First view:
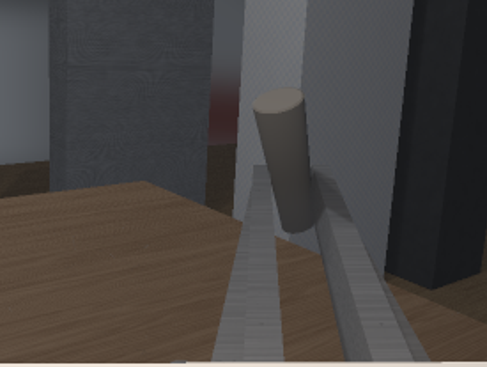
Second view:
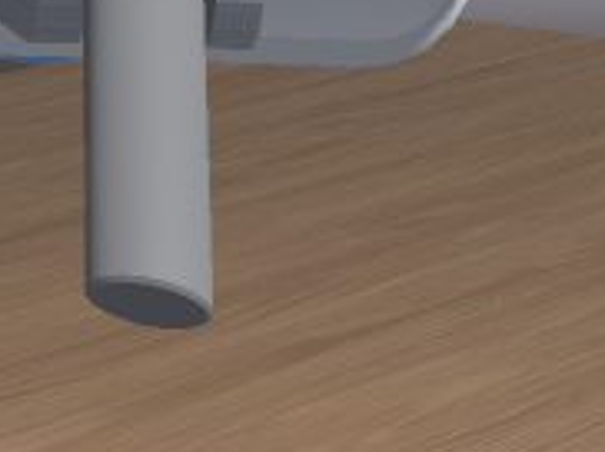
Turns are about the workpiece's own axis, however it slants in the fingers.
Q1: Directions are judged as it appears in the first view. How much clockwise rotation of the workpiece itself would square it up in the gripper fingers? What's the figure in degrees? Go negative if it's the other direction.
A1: +12
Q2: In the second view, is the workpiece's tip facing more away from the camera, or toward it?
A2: Toward
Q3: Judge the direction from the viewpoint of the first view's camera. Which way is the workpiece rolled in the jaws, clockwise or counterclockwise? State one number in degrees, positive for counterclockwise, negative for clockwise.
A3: +12
